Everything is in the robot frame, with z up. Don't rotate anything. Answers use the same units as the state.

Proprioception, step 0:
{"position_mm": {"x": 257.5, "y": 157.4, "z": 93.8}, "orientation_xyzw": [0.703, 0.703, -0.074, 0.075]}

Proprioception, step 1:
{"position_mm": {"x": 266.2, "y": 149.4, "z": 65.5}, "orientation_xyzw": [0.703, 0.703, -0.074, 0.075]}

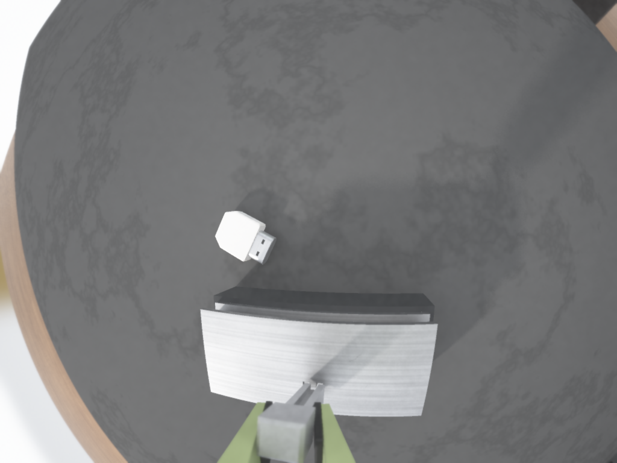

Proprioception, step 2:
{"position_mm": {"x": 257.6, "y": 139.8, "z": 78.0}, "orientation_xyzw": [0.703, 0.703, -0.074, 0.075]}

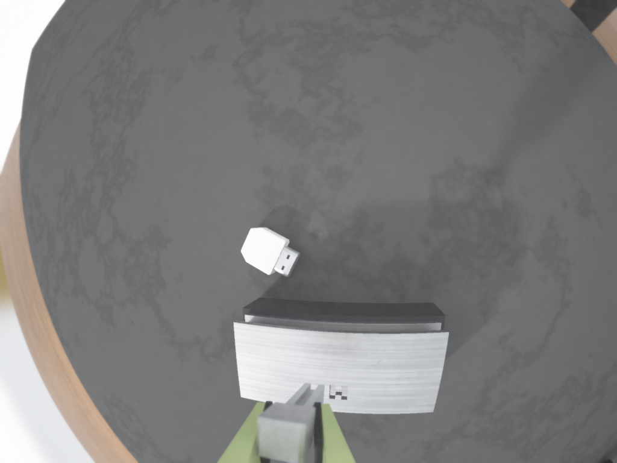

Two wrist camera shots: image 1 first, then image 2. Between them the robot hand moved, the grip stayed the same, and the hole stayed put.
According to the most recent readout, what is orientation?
[0.703, 0.703, -0.074, 0.075]
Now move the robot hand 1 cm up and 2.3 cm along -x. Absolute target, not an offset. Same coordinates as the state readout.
{"x": 234.6, "y": 139.8, "z": 88.0}
